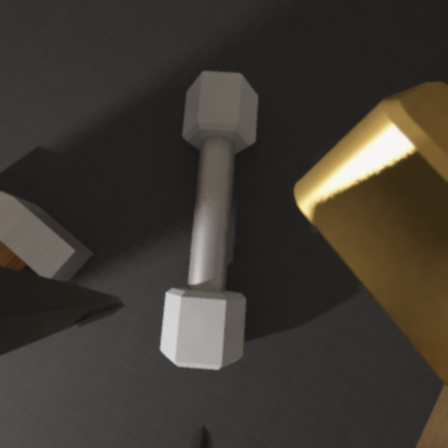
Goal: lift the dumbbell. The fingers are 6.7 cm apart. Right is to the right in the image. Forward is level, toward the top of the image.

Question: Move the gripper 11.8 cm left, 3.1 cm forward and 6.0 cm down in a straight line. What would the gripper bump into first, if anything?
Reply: The hammer
